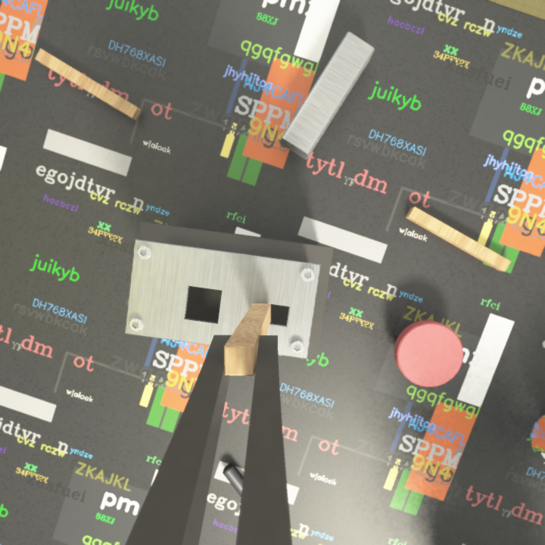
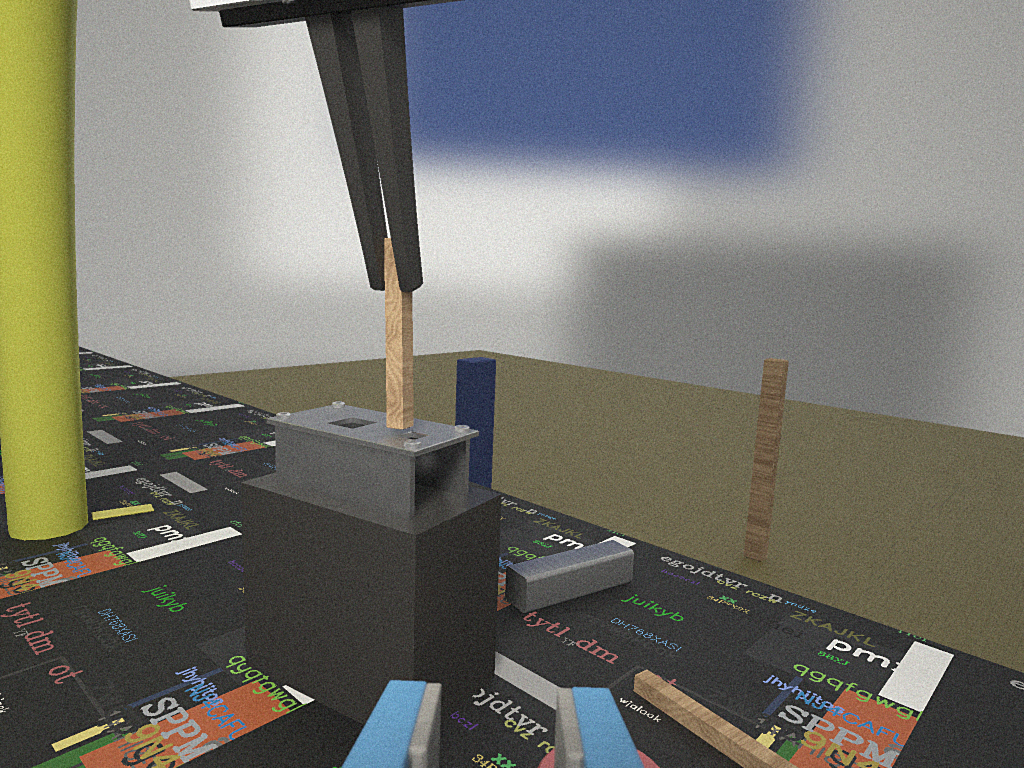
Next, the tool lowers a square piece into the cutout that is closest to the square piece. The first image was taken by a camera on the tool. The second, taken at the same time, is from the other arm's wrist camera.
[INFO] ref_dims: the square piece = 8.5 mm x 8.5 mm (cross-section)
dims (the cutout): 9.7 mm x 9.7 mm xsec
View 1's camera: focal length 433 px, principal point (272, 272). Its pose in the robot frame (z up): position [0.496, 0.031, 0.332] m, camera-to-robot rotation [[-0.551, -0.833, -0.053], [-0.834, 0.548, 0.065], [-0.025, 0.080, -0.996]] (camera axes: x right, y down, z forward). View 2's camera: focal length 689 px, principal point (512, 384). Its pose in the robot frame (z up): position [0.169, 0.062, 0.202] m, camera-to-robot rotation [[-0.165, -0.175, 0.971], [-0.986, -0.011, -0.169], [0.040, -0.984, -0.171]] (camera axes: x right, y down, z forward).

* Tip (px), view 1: (261, 312)
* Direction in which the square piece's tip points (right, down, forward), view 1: [0.05, -0.08, 1.00]
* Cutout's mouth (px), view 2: (412, 435)
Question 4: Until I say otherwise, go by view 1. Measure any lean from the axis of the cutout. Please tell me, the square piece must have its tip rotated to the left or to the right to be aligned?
To the left.
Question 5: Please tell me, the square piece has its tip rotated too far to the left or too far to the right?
Too far to the right.
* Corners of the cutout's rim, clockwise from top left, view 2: (397, 435), (411, 431), (428, 435), (414, 439)
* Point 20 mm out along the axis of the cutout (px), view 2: (413, 390)
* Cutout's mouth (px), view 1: (277, 315)
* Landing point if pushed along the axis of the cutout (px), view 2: (400, 432)
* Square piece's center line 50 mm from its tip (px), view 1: (250, 335)
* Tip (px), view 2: (400, 427)
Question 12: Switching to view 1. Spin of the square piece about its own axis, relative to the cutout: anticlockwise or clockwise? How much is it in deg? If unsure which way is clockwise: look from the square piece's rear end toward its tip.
Anticlockwise, 8°
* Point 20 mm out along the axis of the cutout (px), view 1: (277, 323)
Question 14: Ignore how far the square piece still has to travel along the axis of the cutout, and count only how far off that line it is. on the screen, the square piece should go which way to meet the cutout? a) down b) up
a
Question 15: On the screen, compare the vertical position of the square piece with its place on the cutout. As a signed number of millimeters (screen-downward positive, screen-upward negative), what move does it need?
+2 mm
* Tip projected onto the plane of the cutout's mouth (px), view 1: (261, 311)
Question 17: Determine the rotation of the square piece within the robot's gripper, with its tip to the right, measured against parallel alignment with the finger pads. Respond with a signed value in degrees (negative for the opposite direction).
2
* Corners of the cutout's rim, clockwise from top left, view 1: (269, 303), (289, 306), (286, 326), (266, 323)
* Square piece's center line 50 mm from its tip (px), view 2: (399, 314)
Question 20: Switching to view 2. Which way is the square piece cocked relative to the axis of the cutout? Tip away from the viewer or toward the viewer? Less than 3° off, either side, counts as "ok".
ok
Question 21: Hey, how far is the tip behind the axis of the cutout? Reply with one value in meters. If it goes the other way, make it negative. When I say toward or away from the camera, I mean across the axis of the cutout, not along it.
0.006
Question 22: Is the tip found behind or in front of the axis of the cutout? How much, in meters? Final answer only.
Behind, 0.006 m
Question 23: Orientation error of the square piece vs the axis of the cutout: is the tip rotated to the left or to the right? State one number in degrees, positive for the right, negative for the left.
1
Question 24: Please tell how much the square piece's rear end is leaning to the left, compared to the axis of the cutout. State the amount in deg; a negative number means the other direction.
1
